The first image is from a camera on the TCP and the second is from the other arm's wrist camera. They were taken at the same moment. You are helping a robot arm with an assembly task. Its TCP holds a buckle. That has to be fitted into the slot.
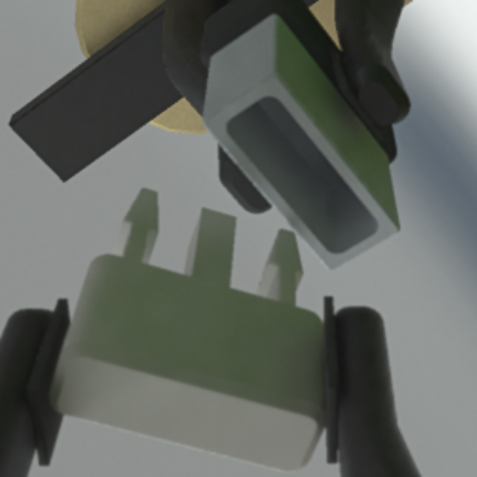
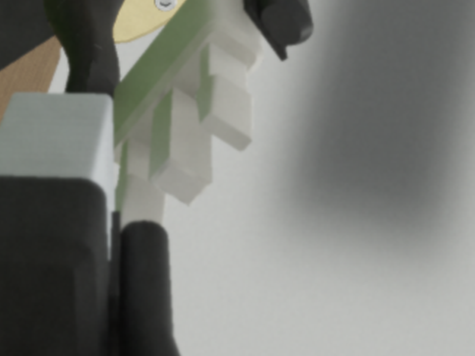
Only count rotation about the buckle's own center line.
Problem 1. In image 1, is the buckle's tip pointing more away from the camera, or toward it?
away
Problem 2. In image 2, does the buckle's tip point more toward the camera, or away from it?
toward
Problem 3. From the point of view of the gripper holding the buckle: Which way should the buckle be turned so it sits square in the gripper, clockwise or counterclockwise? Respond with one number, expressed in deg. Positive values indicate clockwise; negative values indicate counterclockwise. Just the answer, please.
-19
